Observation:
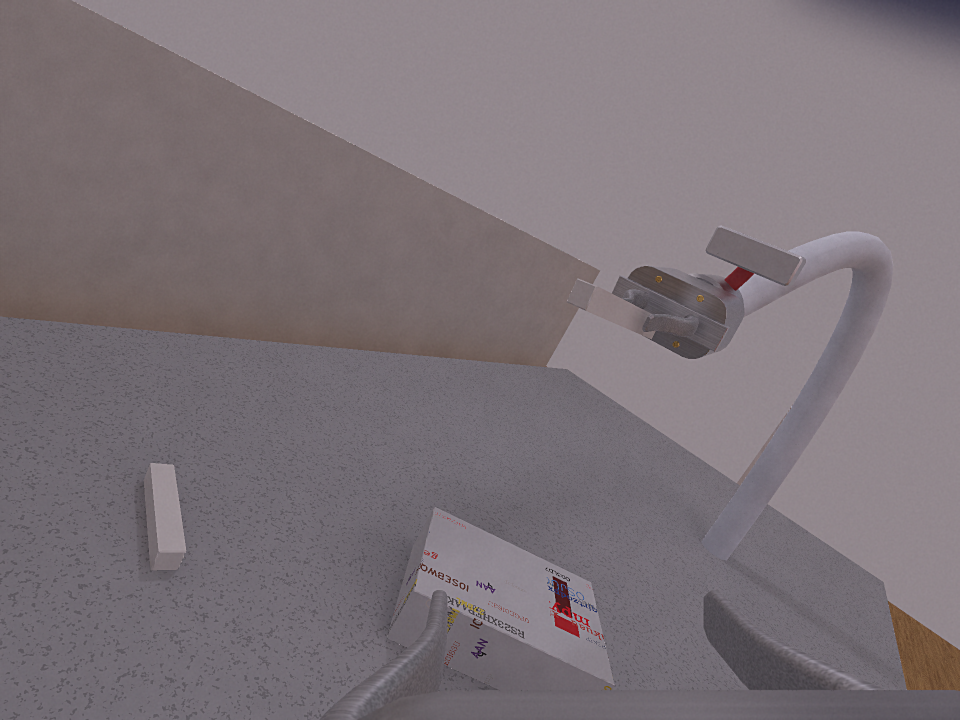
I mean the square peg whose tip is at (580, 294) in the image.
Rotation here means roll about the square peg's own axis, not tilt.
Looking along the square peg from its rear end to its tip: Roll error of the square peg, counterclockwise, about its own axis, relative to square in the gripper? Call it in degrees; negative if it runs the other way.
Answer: -4.1
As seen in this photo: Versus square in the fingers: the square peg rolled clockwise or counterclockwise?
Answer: Counterclockwise
